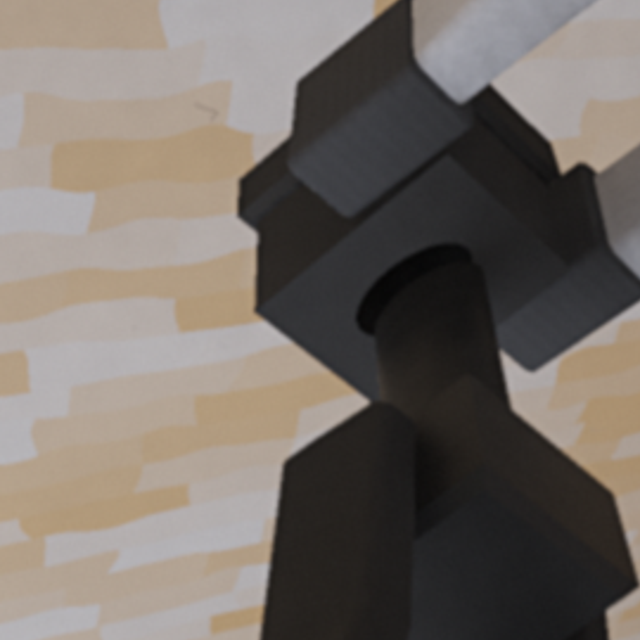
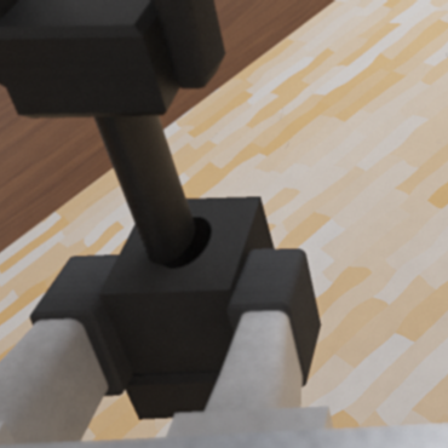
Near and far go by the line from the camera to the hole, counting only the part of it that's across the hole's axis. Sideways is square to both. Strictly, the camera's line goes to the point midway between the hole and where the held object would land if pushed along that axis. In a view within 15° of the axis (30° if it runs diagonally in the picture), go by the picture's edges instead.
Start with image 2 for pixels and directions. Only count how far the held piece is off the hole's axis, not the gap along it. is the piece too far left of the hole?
yes
